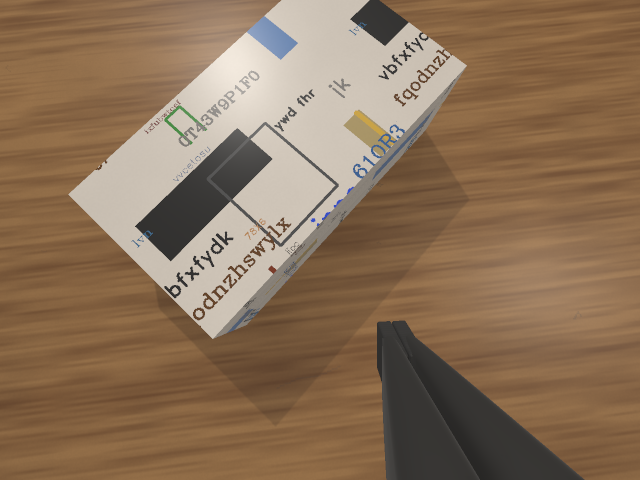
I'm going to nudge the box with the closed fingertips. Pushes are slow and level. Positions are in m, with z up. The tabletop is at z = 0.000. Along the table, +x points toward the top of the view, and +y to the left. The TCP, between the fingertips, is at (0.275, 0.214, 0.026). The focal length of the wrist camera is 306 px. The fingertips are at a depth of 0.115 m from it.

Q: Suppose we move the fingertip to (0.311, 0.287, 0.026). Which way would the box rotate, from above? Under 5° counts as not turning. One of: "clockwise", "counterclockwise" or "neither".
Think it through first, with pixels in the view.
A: The push goes from (390, 344) to (203, 249).
In the view, it goes mostly left.
The center of mass is at (283, 155).
The push's line passes below the center of mass.
Pushing left, below the center of mass, turns it clockwise.
Answer: clockwise

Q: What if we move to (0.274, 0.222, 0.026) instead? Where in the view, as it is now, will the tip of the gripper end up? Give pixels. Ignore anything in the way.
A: (370, 347)

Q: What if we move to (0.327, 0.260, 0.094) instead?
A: (214, 107)
